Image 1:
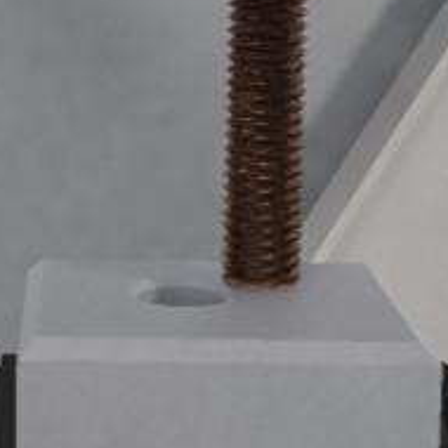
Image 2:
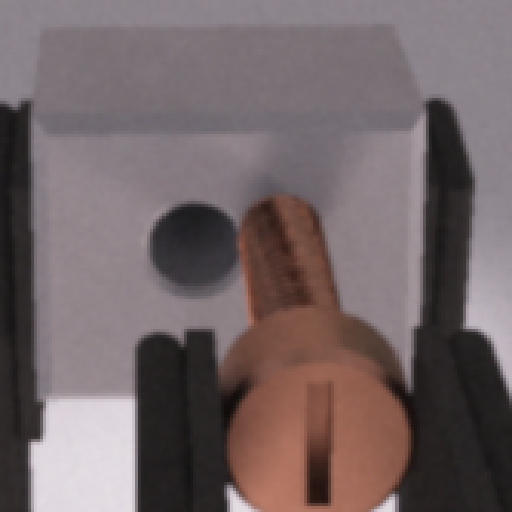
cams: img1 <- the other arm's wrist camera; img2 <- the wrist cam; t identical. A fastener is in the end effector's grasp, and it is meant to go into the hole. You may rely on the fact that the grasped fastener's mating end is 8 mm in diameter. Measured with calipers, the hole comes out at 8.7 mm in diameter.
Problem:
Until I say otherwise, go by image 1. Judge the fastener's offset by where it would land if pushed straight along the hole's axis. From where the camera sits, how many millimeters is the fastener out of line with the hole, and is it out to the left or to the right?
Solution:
8 mm, to the right
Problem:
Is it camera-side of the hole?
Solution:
No.
